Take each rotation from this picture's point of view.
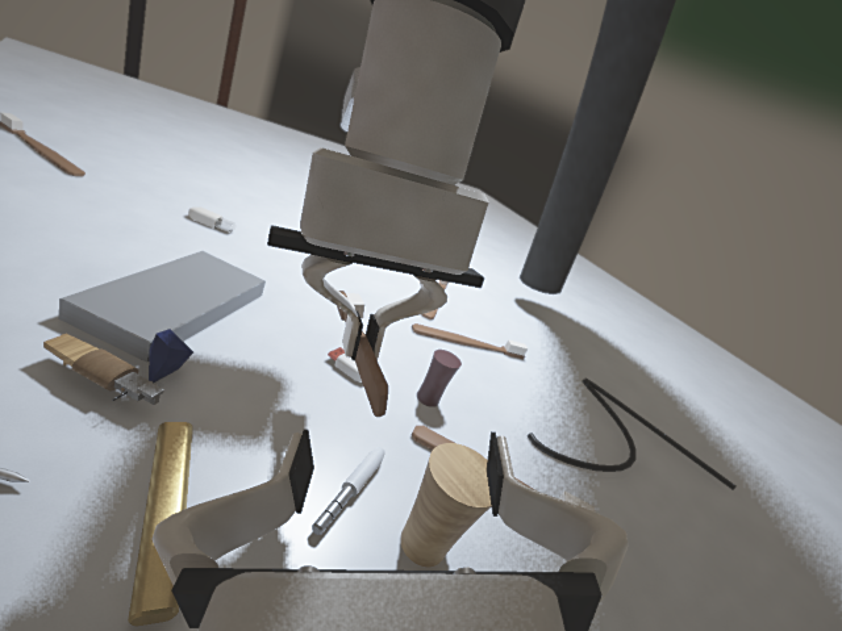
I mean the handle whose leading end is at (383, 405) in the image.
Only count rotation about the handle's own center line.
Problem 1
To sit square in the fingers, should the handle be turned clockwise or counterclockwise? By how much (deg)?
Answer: 6.7° clockwise
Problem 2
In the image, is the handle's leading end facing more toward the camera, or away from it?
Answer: Toward
